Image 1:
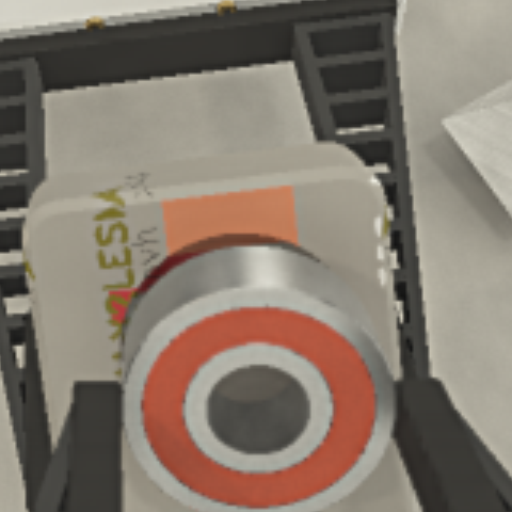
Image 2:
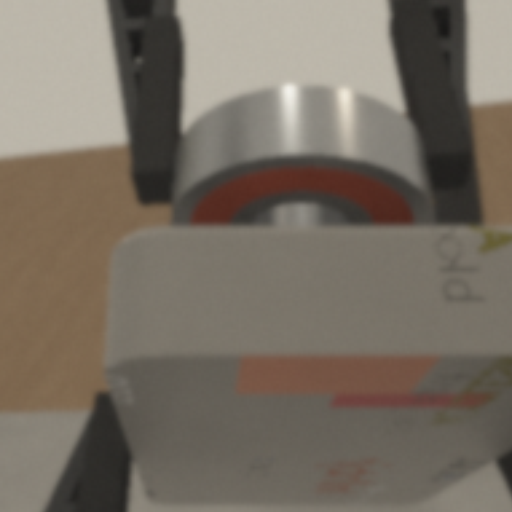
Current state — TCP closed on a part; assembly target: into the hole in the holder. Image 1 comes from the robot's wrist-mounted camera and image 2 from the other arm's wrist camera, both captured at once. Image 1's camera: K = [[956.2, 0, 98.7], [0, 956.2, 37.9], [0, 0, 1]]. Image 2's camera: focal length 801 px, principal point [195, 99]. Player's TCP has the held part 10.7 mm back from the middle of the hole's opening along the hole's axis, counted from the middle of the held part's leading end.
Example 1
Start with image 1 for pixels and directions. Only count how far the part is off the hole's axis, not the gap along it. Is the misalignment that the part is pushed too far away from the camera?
No
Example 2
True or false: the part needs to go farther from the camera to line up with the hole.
True
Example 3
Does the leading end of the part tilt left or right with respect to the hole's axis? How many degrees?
Right, 3 degrees
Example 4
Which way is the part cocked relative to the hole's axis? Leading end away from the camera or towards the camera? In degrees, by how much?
Towards, 5 degrees
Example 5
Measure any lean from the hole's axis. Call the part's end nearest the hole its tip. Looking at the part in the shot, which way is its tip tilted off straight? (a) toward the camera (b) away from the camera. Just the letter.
a
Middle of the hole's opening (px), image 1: [239, 347]
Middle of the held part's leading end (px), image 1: [249, 360]
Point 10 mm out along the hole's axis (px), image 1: [248, 378]
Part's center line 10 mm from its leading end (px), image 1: [256, 400]
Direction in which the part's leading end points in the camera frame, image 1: [0.05, -0.26, 0.96]
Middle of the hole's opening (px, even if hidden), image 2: [306, 305]
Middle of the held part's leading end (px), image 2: [300, 229]
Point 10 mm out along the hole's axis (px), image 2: [301, 242]
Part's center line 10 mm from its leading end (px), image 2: [298, 175]
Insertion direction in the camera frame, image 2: [0.00, 0.83, -0.56]
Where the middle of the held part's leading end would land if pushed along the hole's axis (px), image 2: [305, 297]
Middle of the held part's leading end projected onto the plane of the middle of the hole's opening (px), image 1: [240, 329]
